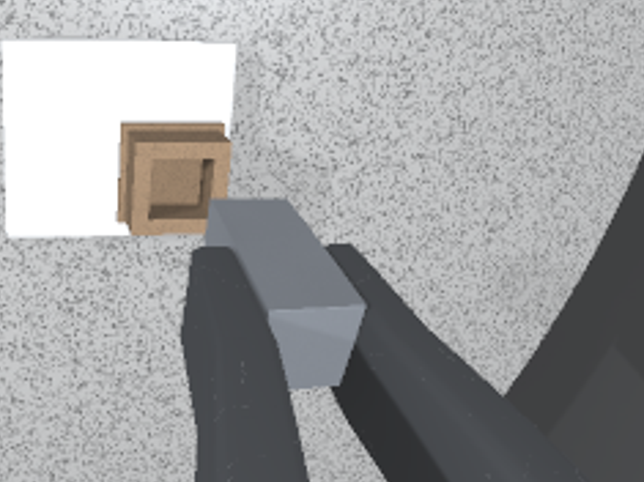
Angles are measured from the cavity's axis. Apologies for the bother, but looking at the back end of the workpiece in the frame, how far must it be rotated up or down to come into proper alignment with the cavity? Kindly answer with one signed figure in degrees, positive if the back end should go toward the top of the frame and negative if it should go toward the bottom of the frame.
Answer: +4°

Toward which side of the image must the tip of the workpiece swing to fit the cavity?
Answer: Left

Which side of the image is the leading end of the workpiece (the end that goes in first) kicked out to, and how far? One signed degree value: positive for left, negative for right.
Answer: -2°

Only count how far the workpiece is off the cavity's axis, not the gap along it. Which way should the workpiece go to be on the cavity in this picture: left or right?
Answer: left

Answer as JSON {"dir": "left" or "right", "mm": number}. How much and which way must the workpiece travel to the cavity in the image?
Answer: {"dir": "left", "mm": 3.7}

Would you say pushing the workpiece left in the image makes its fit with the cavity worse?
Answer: No

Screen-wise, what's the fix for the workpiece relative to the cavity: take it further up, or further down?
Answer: Take it further down on the screen.

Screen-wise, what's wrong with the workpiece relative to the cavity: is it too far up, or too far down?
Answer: It's too far up on the screen.

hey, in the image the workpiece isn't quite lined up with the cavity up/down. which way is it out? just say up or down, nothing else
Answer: up
